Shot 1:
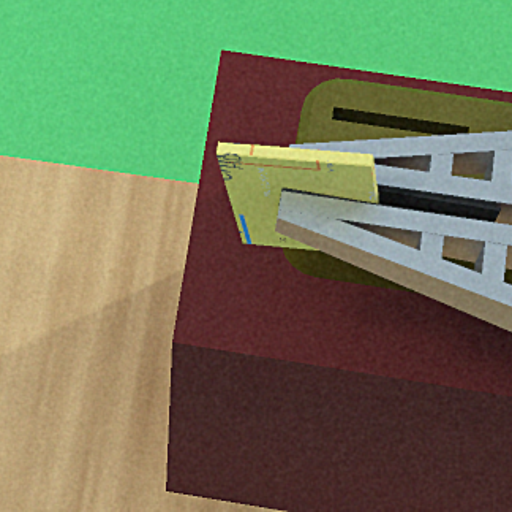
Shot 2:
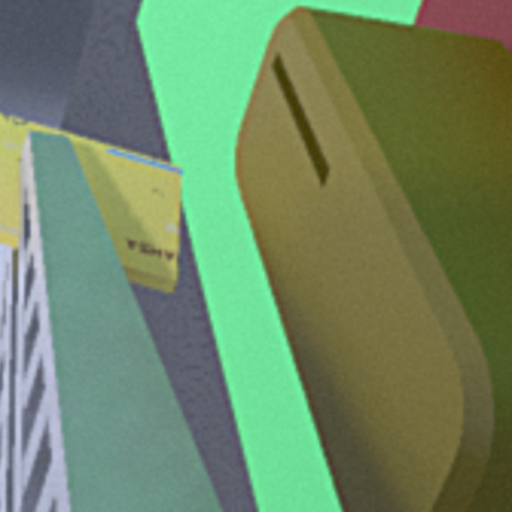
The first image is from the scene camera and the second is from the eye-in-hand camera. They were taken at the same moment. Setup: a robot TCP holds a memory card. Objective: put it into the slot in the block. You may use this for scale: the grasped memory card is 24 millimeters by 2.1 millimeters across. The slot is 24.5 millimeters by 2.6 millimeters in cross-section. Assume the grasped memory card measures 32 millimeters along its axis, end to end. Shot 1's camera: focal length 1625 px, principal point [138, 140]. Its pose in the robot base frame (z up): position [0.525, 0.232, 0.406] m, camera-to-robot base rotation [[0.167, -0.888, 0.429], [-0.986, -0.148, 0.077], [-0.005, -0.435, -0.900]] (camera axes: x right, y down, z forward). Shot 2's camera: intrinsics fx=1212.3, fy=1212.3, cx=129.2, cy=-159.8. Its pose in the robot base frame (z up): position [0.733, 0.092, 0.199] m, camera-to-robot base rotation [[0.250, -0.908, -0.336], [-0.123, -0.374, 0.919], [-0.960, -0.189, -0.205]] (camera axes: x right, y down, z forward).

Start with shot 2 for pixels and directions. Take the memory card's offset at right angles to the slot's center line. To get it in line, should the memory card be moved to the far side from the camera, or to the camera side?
To the camera side, 26.6 mm.

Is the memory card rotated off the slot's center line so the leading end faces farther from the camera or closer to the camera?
closer

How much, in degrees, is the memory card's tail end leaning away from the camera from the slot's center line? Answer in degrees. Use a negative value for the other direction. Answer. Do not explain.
7.7

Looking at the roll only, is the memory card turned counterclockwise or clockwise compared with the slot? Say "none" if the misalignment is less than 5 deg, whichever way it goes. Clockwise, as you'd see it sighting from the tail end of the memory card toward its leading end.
none

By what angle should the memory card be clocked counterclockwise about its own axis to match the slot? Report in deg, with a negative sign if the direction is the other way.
1.1

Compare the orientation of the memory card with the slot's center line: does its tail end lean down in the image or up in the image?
up
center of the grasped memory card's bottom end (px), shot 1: [313, 244]
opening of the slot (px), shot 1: [400, 123]
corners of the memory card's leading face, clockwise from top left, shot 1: [245, 232], [384, 245], [383, 257], [243, 243]
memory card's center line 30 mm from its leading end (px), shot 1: [295, 159]
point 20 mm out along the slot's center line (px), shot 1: [417, 70]
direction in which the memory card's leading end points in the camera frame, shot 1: [0.19, 0.49, 0.85]
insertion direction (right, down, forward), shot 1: [0.01, 0.44, 0.90]
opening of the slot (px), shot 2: [298, 114]
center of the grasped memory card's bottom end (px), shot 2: [178, 226]
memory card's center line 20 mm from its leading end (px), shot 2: [36, 184]
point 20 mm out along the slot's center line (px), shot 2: [136, 89]
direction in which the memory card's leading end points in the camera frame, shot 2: [0.96, 0.29, 0.04]
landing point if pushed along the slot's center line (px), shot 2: [213, 231]
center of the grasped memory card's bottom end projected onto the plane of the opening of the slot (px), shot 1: [310, 255]
